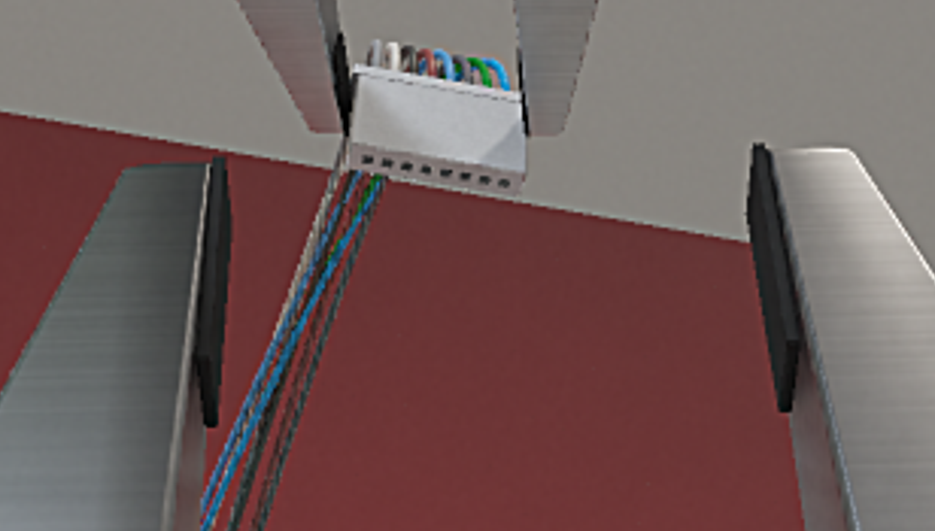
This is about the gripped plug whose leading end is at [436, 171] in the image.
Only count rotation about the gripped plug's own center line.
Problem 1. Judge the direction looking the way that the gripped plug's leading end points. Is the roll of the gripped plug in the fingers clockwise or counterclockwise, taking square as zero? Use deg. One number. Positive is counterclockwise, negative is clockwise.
17
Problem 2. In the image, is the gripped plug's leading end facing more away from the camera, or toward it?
toward
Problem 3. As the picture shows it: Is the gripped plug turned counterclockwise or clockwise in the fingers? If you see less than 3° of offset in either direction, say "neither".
clockwise
